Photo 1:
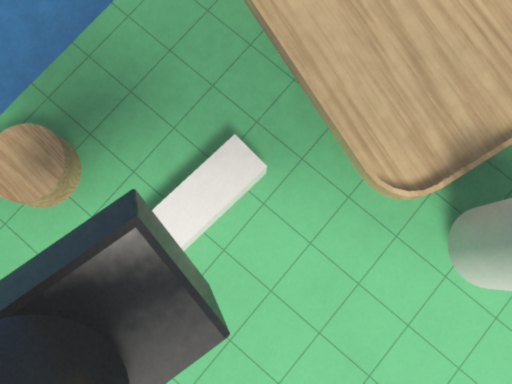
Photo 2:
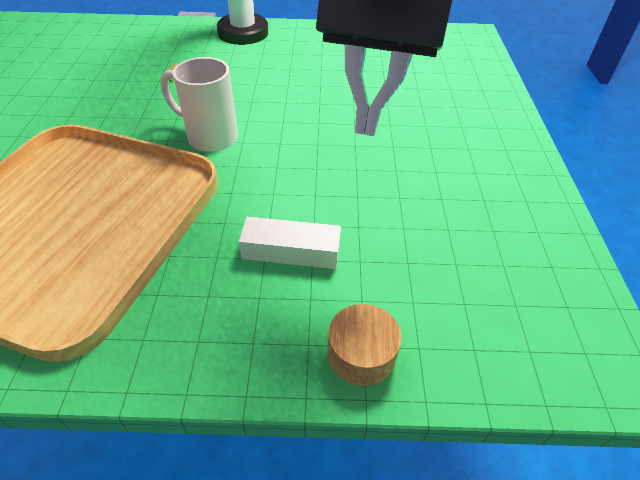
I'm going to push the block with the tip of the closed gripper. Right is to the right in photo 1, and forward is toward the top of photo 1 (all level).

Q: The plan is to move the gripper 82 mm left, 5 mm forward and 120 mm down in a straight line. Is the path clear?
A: Yes.
